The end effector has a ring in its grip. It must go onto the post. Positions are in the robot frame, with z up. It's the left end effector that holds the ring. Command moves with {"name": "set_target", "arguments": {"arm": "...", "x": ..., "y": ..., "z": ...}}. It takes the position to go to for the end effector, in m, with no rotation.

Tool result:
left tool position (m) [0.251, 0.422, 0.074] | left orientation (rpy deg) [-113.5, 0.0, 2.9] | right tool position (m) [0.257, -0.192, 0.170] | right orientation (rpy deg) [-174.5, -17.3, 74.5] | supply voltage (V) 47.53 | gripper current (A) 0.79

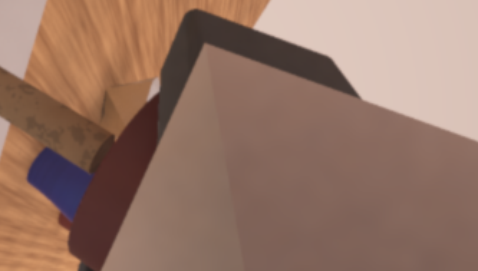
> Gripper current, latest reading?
0.79 A
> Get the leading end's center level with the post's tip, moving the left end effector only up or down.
{"name": "set_target", "arguments": {"arm": "left", "x": 0.251, "y": 0.422, "z": 0.069}}
